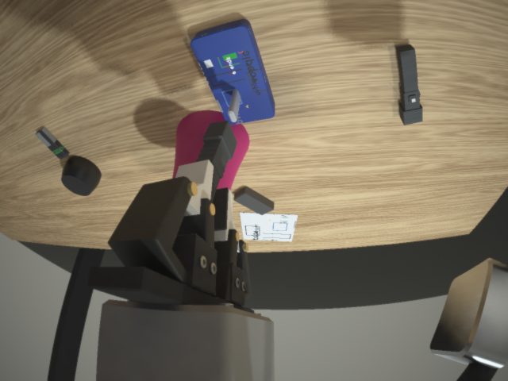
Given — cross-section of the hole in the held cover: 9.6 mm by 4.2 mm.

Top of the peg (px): (232, 117)
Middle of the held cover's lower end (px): (223, 133)
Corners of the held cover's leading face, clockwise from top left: (209, 123), (228, 119), (237, 143), (219, 145)
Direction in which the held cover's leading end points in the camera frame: [0.18, -0.76, 0.62]
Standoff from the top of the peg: 15.3 mm
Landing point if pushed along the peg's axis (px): (227, 117)
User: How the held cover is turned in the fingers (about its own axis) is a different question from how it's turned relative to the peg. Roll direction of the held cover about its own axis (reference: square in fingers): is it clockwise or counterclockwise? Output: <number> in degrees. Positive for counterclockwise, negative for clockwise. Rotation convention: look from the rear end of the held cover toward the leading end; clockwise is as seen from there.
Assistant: 1
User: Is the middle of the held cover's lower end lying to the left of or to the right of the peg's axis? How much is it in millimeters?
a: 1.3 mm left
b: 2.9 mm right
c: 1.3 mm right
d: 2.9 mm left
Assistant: d
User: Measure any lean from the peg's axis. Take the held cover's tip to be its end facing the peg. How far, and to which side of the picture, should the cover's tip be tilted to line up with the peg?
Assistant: 6° to the left
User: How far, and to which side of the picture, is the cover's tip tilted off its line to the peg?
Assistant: 6° to the right
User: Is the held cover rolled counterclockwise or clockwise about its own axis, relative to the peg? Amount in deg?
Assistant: 0°
